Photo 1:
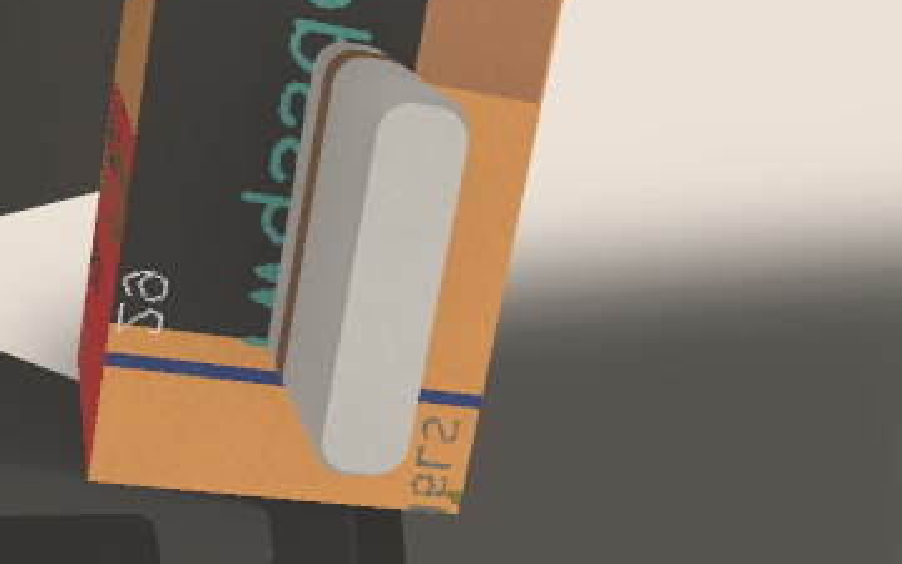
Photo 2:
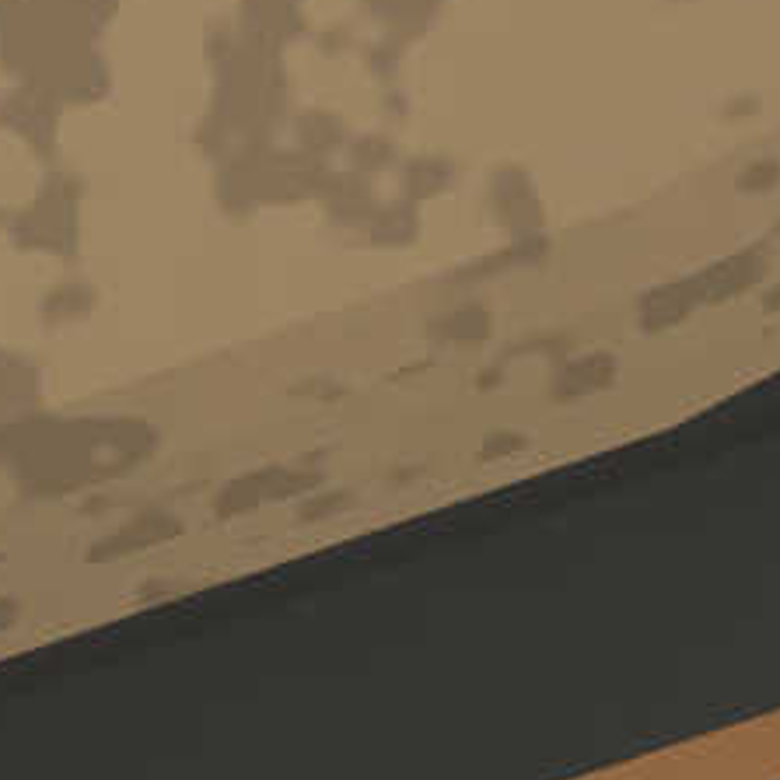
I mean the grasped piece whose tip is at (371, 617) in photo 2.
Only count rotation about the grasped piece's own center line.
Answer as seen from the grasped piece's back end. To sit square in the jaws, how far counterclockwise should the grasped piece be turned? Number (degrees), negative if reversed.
-17.1
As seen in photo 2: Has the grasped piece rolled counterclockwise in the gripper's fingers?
Yes
